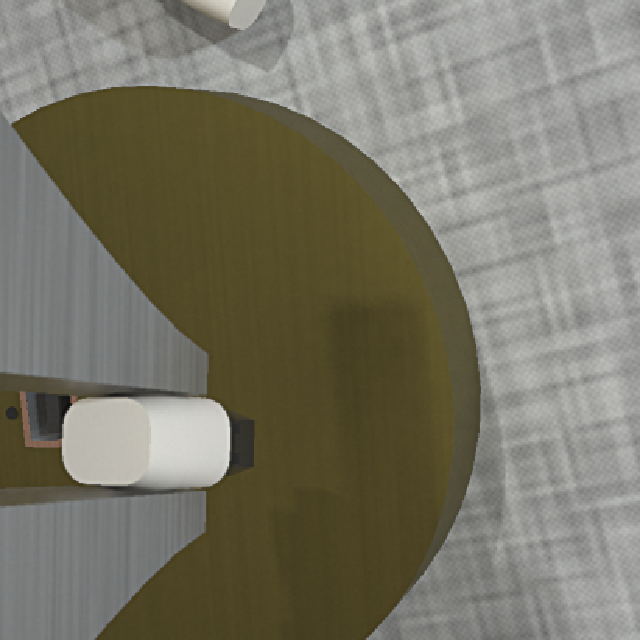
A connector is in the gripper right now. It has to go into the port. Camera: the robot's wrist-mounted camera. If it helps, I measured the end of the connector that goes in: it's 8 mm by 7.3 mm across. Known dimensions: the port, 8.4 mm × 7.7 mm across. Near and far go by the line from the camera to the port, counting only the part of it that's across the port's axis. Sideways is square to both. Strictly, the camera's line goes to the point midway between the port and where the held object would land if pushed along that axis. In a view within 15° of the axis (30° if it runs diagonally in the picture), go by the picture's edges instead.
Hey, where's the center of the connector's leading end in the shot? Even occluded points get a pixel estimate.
(227, 443)

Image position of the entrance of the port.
(50, 413)

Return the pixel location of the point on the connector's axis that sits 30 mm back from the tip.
(108, 441)

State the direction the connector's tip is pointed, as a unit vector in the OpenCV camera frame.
[0.44, 0.01, 0.90]

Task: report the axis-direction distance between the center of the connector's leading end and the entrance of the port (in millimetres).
22 mm

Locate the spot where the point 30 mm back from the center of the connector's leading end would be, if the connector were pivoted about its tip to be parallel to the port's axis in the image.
(111, 504)

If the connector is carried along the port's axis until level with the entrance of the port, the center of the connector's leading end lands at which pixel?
(289, 409)

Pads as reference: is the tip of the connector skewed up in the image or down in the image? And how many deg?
0.0°

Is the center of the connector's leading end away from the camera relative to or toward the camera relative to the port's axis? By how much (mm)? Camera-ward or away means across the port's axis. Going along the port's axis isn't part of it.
Toward, 36 mm

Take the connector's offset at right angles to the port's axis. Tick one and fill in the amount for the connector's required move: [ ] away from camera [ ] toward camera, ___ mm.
Away from camera, 36 mm

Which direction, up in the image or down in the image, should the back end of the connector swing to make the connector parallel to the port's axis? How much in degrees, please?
Down, 11.6°

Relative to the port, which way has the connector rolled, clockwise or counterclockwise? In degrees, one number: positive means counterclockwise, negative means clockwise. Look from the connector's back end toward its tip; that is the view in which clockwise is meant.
-0.4
